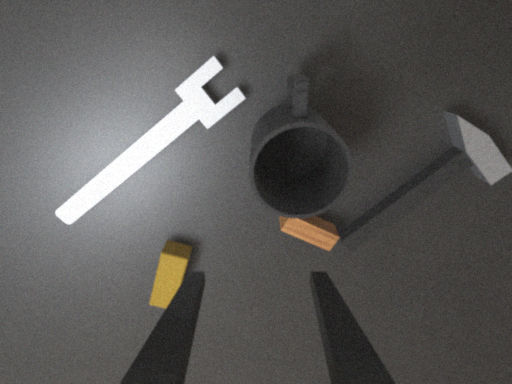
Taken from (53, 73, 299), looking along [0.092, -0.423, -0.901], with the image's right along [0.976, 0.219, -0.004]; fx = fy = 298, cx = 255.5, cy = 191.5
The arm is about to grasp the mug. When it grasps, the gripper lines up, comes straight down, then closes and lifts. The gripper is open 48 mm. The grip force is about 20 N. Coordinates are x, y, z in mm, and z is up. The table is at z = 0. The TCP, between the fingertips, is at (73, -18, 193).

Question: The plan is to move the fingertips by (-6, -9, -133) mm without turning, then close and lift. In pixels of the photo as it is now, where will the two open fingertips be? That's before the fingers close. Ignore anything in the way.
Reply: (221, 177) and (276, 177)

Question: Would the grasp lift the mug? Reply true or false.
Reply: true
